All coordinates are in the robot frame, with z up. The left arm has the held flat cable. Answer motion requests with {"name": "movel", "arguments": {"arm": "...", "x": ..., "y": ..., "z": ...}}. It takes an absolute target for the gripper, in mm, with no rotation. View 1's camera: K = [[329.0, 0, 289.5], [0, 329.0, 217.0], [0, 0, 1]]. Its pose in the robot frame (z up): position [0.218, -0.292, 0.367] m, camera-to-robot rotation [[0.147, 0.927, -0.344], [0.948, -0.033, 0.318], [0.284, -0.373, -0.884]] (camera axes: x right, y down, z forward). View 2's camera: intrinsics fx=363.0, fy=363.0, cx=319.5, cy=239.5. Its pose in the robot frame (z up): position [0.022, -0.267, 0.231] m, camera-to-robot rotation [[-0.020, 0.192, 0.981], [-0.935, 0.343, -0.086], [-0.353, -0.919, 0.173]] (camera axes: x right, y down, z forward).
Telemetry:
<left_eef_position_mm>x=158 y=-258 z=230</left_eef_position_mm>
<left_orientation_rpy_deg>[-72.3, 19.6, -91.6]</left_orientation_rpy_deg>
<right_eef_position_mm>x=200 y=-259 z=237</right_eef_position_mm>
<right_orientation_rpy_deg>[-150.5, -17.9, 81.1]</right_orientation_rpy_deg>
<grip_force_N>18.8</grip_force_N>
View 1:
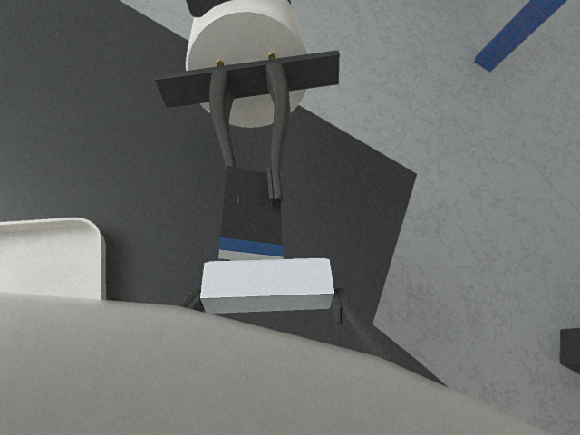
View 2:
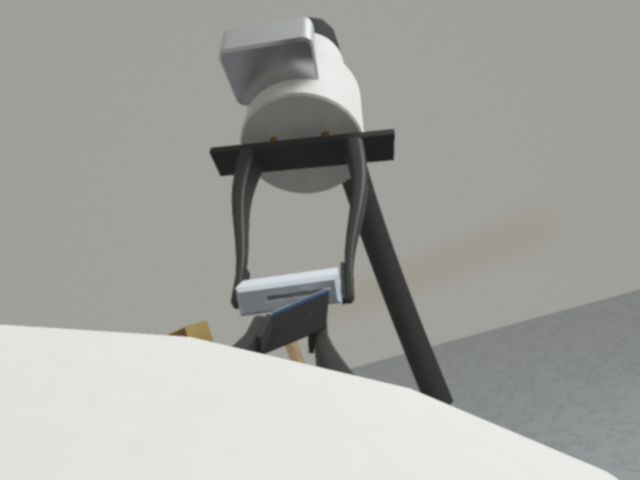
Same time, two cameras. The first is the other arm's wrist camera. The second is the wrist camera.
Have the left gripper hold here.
{"name": "movel", "arguments": {"arm": "left", "x": 158, "y": -258, "z": 230}}

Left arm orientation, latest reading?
[-72.3, 19.6, -91.6]
